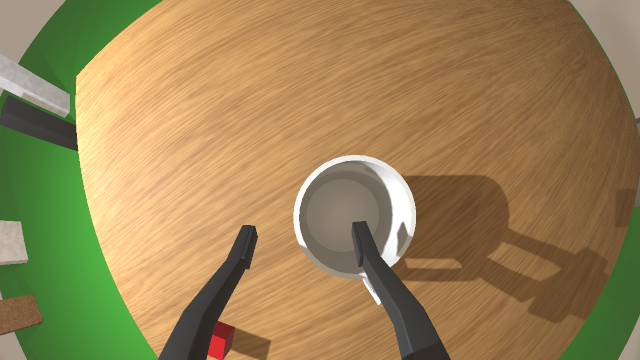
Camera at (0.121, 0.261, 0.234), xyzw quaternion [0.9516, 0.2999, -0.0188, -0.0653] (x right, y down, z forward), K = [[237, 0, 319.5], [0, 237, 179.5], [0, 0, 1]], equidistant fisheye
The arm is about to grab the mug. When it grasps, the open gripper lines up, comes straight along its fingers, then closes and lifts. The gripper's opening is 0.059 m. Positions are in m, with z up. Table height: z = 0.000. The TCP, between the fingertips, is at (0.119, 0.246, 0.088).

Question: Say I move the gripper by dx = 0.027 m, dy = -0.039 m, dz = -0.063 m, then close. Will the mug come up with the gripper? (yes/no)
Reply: no
